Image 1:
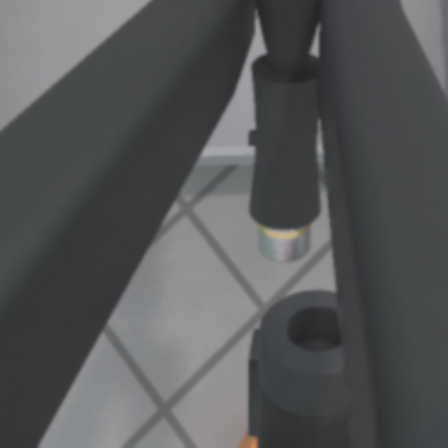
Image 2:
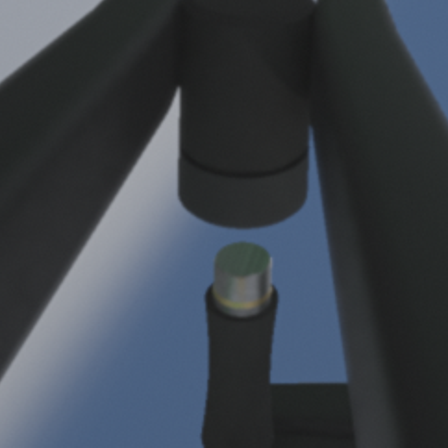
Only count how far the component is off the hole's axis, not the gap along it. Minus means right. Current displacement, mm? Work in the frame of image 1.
4.5 mm
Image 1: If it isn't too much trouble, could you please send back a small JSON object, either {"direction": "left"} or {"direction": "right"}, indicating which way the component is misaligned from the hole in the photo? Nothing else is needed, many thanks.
{"direction": "left"}
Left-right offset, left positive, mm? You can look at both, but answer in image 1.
4.5 mm
